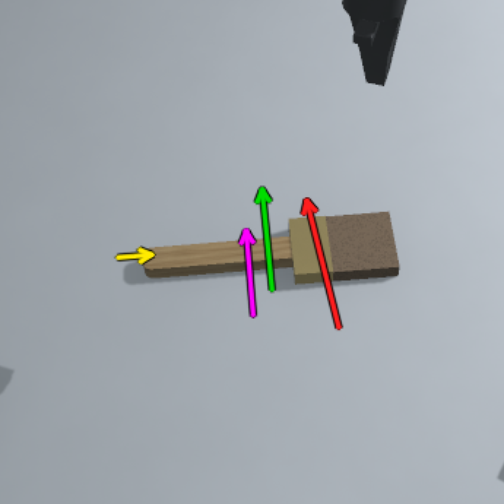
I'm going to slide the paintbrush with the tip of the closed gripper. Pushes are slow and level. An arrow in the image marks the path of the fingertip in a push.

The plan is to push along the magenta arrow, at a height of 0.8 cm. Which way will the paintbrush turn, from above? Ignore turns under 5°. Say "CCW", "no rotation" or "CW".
CW
